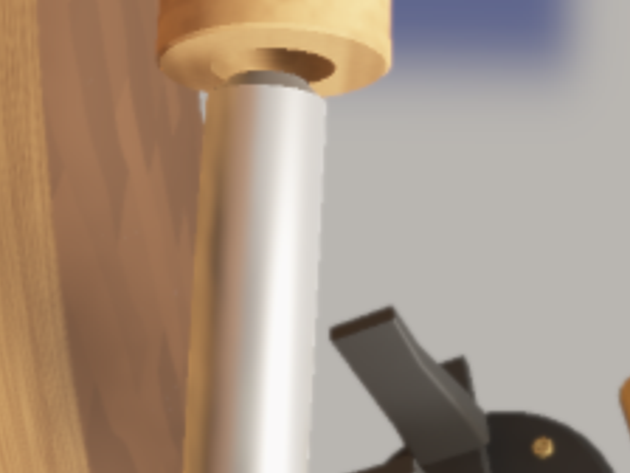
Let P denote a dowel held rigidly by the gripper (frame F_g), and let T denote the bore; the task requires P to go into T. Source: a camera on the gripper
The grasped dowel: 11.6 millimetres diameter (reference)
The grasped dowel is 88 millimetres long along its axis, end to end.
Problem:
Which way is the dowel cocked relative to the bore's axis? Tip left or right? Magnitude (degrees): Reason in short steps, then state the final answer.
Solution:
Tip at [267, 81]
30 mm back along its center line: [249, 395]
If it were straight, that would be at [265, 395]
The difference has a component of 15.7 px left
At about 10.76 px/mm, that's 15.7 / 10.76 = 1.5 mm
Its tail end leans asin(1.5 / 30) = 3° that way, so its tip points right
=> 3° right
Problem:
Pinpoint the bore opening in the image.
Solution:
[273, 68]
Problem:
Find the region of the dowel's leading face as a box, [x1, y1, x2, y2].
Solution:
[228, 70, 305, 92]
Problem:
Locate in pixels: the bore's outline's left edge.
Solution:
[210, 68]
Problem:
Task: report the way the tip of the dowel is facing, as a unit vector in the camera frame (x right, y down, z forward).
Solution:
[0.05, -0.99, 0.16]
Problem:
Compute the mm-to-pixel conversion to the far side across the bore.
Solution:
3.1
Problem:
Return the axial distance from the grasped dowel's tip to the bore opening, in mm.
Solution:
1.7
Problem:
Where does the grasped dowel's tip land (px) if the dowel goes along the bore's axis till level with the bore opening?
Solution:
[267, 65]
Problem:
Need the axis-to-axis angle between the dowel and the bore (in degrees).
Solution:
3
